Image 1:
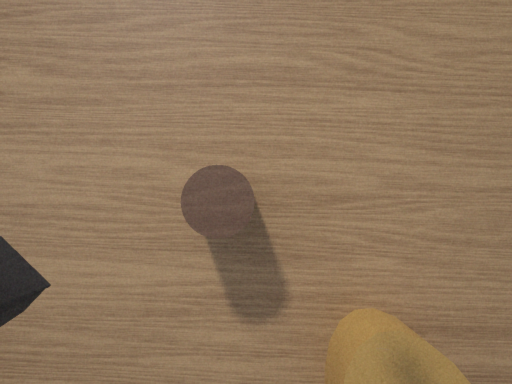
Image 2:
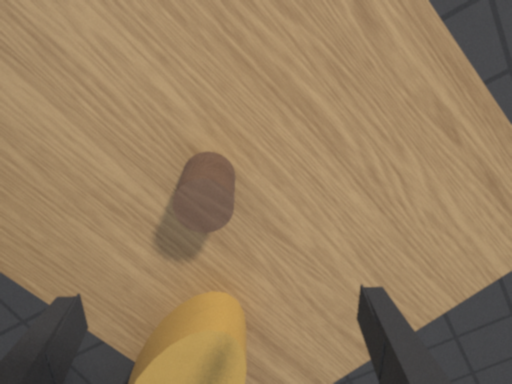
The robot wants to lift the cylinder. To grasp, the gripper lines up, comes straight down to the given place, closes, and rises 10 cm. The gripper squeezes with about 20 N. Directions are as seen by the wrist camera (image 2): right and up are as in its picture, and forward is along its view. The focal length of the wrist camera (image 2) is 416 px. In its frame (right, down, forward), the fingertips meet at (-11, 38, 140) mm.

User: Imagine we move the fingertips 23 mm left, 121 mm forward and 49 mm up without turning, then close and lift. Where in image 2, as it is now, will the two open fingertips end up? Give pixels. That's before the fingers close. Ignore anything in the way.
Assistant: (126, 177) and (273, 173)

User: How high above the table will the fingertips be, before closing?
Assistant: 10 mm

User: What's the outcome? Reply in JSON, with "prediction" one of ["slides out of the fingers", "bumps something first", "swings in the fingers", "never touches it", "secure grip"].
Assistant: {"prediction": "secure grip"}
